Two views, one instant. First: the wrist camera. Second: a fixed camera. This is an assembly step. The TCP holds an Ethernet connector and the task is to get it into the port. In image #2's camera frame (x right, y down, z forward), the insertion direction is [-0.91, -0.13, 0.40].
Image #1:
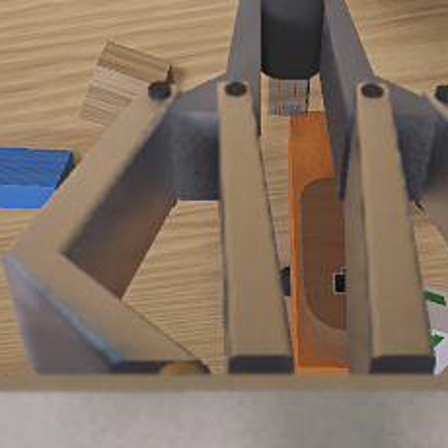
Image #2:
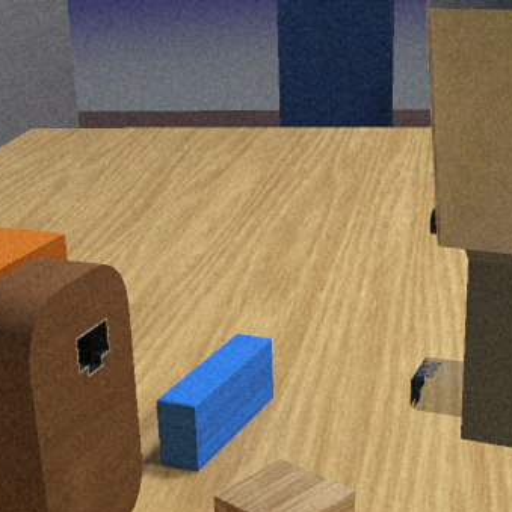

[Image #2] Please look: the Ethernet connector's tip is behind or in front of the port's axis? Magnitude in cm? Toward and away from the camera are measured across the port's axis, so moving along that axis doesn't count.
2.60 cm behind
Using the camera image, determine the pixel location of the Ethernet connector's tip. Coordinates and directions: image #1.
(287, 108)
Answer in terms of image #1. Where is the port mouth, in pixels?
(353, 283)
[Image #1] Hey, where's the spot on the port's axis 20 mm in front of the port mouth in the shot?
(358, 242)
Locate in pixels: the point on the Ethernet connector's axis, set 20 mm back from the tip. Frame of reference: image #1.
(290, 51)
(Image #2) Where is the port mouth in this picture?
(92, 345)
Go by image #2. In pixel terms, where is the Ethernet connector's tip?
(417, 381)
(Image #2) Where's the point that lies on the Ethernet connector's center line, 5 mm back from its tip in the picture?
(441, 385)
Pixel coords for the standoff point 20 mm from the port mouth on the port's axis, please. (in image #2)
(176, 357)
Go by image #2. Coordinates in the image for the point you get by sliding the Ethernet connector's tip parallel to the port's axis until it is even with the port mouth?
(149, 343)
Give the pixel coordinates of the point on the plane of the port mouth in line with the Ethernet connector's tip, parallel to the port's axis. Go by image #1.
(280, 257)
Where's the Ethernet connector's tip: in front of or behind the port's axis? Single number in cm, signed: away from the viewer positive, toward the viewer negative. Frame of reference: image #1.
0.61
